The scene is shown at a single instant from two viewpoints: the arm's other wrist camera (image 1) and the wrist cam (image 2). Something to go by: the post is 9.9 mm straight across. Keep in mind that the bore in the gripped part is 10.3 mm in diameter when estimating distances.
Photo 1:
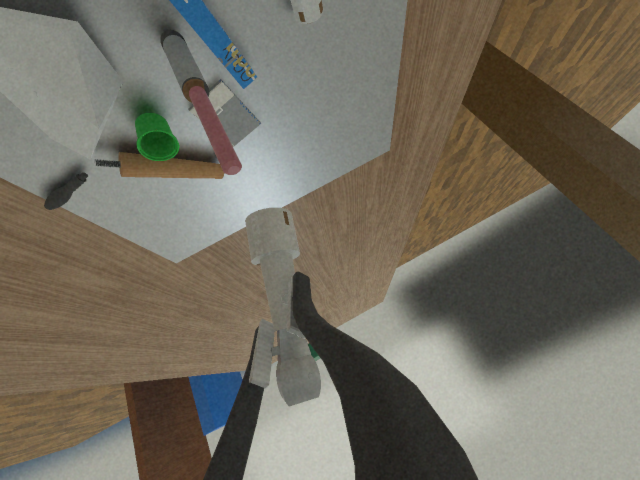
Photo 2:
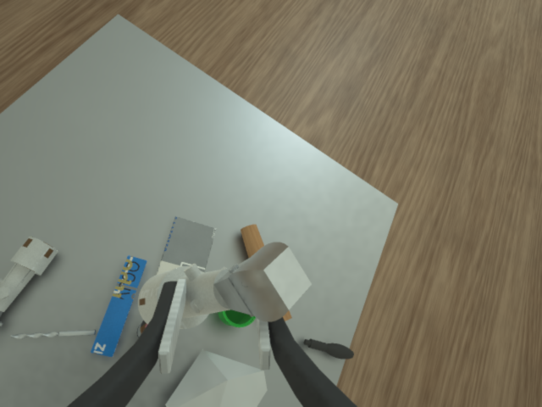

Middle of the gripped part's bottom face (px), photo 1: (268, 217)
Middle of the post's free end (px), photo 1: (233, 170)
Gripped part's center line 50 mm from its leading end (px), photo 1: (288, 327)
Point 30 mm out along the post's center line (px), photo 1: (255, 215)
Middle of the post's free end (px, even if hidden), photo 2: (163, 320)
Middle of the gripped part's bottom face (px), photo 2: (165, 300)
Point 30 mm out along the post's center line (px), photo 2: (170, 315)
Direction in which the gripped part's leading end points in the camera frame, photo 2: [-0.61, 0.27, 0.75]
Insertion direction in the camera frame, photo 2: [-0.35, 0.35, 0.87]
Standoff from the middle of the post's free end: 0.032 m
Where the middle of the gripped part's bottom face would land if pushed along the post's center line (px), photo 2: (158, 308)
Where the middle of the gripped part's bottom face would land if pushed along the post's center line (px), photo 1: (245, 170)
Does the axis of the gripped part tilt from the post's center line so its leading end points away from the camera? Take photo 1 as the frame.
No
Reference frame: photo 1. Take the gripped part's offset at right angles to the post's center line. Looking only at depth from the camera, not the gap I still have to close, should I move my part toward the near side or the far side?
Toward the near side.
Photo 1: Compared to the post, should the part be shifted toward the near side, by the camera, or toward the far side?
Toward the near side, 3 mm.
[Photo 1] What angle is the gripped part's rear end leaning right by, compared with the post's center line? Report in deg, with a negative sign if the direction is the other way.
-15
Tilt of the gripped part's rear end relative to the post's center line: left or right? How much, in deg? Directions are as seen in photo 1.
Left, 15 degrees
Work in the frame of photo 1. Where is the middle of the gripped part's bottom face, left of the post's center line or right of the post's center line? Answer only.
Right
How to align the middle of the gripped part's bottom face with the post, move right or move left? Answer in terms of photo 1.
Left
